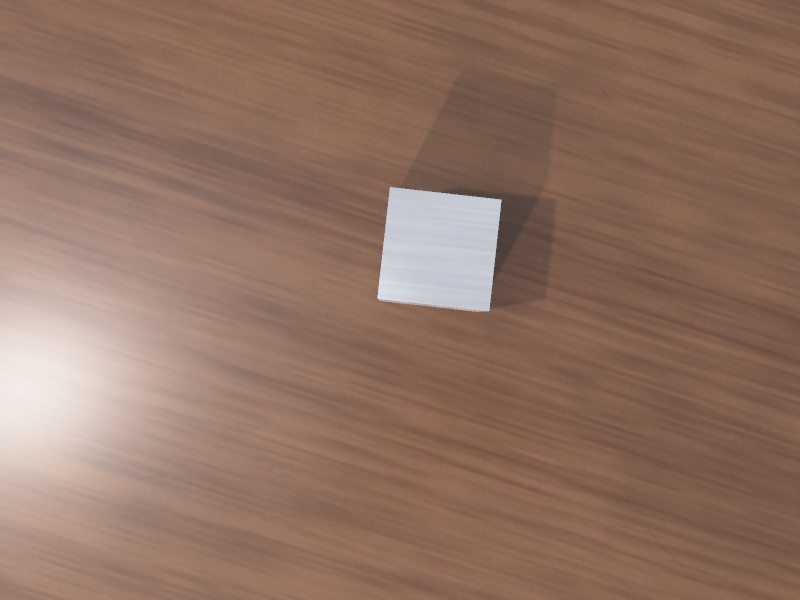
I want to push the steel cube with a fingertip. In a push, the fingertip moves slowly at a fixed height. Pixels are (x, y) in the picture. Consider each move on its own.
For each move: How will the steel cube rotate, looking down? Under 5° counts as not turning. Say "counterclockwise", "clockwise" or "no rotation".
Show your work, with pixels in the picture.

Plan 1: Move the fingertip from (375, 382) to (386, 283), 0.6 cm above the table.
Center of mass: (436, 253)
Looking along the push, its line passes 1.4 cm left of the center of mass.
Pushing on the left turns it clockwise.
Answer: clockwise

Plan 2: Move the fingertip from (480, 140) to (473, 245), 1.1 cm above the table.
Center of mass: (436, 253)
Looking along the push, its line passes 1.1 cm left of the center of mass.
Pushing on the left turns it clockwise.
Answer: clockwise

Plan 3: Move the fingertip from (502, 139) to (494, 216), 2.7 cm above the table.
Center of mass: (436, 253)
Looking along the push, its line passes 1.4 cm left of the center of mass.
Pushing on the left turns it clockwise.
Answer: clockwise

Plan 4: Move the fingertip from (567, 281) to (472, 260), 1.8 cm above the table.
Center of mass: (436, 253)
The line of the push goes through the center of mass.
That leaves almost no lever to turn it.
Answer: no rotation

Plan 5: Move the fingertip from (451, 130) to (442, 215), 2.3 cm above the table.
Center of mass: (436, 253)
The line of the push goes through the center of mass.
That leaves almost no lever to turn it.
Answer: no rotation

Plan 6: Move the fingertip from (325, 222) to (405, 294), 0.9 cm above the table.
Center of mass: (436, 253)
Looking along the push, its line passes 1.5 cm right of the center of mass.
Pushing on the right turns it counterclockwise.
Answer: counterclockwise

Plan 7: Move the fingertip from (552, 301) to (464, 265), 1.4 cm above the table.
Center of mass: (436, 253)
The line of the push goes through the center of mass.
That leaves almost no lever to turn it.
Answer: no rotation

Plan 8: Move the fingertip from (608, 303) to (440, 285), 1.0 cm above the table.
Center of mass: (436, 253)
Looking along the push, its line passes 0.9 cm left of the center of mass.
Pushing on the left turns it clockwise.
Answer: clockwise
